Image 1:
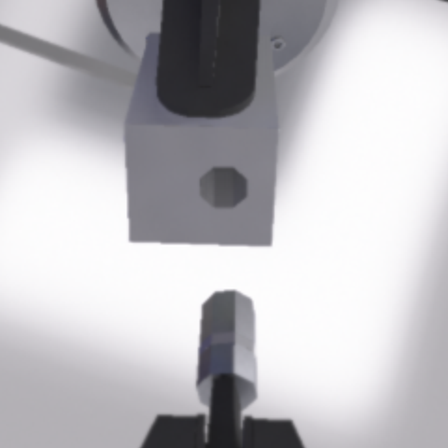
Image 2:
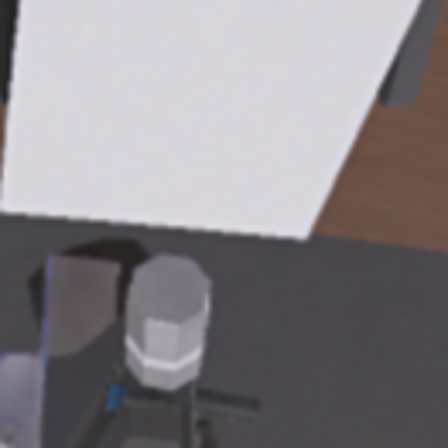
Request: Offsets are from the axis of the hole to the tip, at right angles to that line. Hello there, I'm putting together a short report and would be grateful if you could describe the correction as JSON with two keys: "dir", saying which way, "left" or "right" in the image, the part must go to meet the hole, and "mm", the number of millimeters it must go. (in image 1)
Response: {"dir": "left", "mm": 1.8}
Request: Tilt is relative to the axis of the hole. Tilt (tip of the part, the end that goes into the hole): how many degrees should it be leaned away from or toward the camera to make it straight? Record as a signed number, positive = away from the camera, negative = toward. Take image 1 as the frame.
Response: 6.7°
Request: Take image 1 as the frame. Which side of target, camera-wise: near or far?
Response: Far.
